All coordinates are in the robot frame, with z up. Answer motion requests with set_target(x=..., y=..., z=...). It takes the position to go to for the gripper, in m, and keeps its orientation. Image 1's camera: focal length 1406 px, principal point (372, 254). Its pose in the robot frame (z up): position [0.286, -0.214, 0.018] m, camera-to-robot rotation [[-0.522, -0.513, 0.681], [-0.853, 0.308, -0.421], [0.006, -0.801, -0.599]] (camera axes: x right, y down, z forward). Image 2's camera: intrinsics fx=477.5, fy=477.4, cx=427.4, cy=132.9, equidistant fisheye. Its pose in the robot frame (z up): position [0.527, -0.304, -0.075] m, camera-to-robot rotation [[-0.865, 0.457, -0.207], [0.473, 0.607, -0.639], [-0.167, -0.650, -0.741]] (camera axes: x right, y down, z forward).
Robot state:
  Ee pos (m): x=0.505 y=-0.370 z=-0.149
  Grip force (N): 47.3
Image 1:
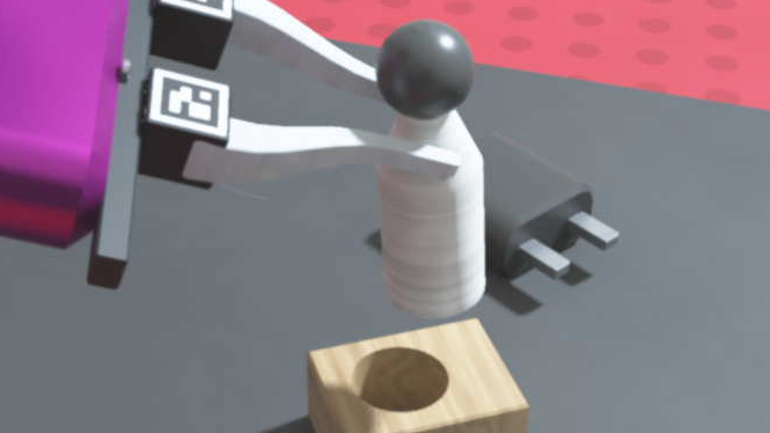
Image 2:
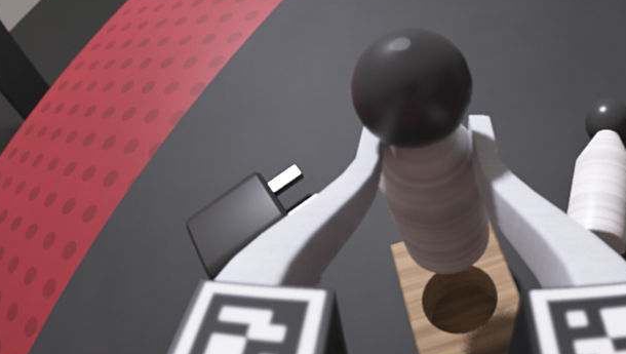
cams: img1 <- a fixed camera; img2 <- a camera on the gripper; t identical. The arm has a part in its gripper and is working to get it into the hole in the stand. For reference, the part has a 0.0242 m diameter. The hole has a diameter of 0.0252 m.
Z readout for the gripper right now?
-0.149 m

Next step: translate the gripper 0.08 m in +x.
set_target(x=0.585, y=-0.370, z=-0.149)

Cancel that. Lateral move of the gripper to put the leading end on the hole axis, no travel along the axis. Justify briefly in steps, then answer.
Now at x=0.505 y=-0.370 z=-0.149
Move by x=0.004 y=0.007 z=0.000
x: 0.505 + 0.004 = 0.509
y: -0.370 + 0.007 = -0.363
z: -0.149 + 0.000 = -0.149
Answer: set_target(x=0.509, y=-0.363, z=-0.149)
